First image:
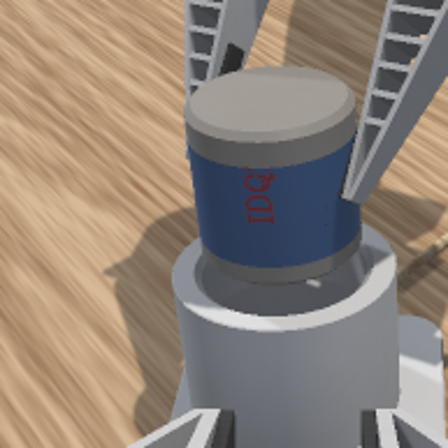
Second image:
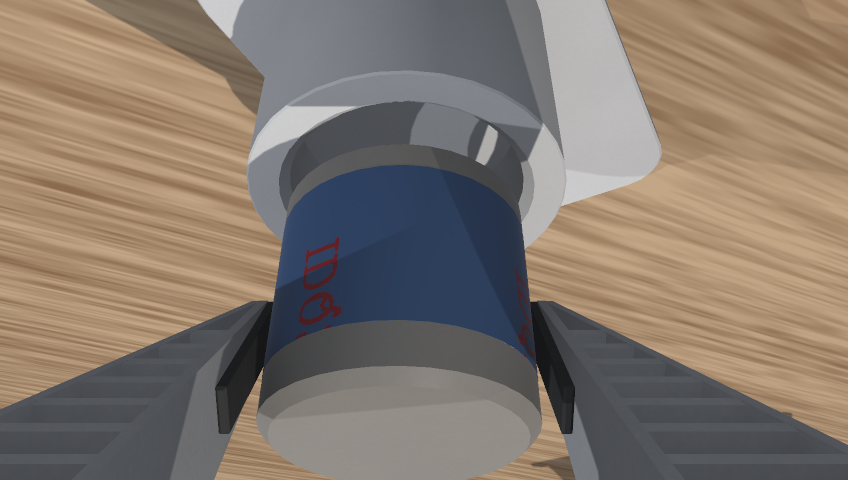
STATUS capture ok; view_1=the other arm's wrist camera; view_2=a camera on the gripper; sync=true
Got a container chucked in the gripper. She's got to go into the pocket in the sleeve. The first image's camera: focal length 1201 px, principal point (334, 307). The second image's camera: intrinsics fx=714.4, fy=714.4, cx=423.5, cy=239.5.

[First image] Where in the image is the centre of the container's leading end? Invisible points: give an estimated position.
(282, 245)
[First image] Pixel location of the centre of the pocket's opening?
(283, 265)
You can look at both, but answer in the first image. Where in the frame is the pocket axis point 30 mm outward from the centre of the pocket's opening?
(275, 172)
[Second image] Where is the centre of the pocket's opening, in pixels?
(407, 196)
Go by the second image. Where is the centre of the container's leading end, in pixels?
(404, 218)
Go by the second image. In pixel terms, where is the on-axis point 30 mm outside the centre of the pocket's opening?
(404, 324)
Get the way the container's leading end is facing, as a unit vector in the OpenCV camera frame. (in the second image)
[0.00, -0.80, 0.60]
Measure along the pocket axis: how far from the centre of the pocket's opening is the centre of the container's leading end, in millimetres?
6.2 mm
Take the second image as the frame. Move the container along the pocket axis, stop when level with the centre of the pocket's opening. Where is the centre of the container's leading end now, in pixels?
(404, 194)
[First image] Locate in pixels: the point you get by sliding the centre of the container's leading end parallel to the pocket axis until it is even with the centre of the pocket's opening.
(284, 263)
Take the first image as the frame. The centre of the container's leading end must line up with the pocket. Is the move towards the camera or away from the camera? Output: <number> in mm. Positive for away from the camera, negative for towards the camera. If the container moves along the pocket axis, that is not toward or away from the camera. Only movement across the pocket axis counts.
-0.8
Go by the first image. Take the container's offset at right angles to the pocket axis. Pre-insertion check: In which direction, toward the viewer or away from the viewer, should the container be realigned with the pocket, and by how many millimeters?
Toward the viewer, 0.8 mm
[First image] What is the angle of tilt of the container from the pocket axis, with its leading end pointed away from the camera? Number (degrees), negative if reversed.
0
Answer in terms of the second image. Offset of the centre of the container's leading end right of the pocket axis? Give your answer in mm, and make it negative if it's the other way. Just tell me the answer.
-0.4
